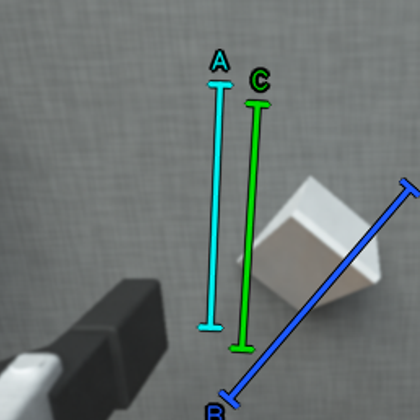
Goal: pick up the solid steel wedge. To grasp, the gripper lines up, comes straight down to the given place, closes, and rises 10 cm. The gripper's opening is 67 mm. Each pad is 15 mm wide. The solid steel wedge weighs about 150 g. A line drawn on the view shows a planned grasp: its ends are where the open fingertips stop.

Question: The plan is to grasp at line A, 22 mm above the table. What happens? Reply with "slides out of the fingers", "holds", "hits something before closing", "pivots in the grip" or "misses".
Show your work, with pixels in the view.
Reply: Open fingertips: (210, 327) and (220, 84)
Way in: clear.
Between the pads: nothing. They close 6 mm to the side of it.
Answer: misses
